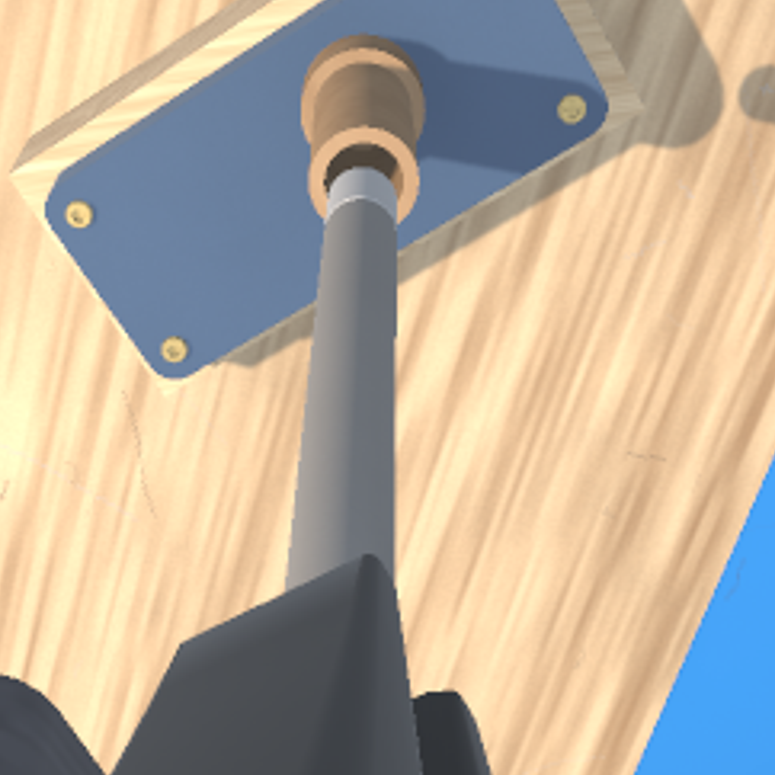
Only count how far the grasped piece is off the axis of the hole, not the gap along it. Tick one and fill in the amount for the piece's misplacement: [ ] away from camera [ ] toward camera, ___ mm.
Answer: Toward camera, 3.6 mm
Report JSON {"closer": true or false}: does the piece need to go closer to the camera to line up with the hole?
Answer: {"closer": false}
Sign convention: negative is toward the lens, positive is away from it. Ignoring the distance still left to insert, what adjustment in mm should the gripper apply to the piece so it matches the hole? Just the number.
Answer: 3.6
